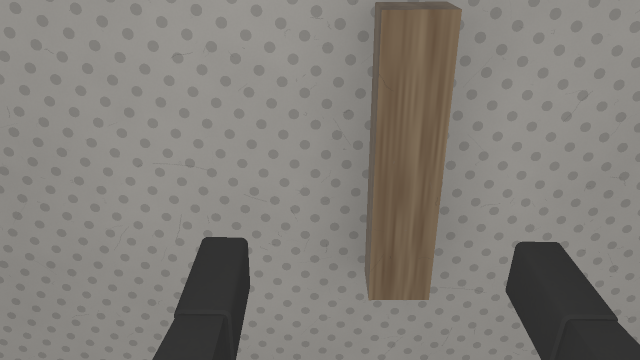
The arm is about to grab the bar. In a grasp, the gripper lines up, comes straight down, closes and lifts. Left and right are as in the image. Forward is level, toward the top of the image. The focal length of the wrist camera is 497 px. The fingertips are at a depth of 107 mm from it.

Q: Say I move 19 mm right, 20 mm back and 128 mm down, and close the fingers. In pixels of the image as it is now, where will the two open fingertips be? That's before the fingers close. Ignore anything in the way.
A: (327, 134) and (447, 136)

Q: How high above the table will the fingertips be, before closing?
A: 17 mm

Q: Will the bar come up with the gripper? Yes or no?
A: Yes

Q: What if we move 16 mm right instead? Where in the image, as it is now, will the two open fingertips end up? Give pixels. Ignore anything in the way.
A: (326, 263) and (585, 267)

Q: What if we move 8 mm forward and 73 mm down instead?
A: (274, 115) and (439, 118)
